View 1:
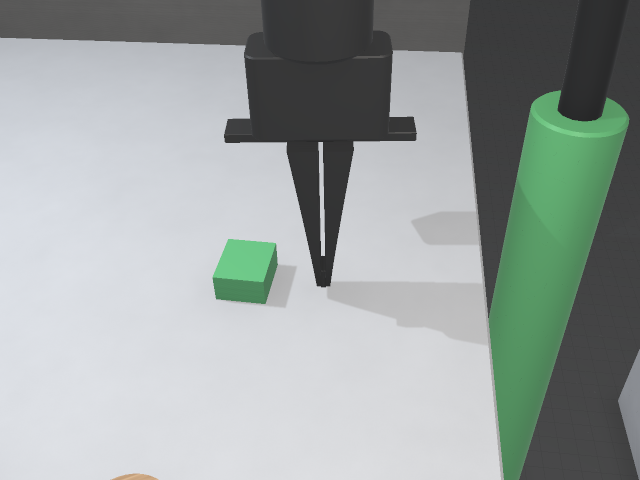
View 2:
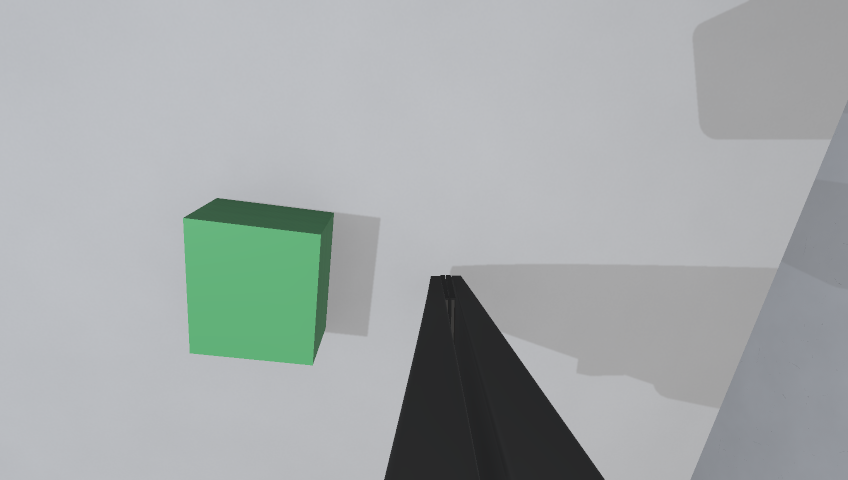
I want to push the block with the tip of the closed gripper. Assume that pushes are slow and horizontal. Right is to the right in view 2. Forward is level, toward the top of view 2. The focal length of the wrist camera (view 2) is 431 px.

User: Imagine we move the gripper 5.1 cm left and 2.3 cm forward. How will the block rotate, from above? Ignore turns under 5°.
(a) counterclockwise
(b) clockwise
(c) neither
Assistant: a
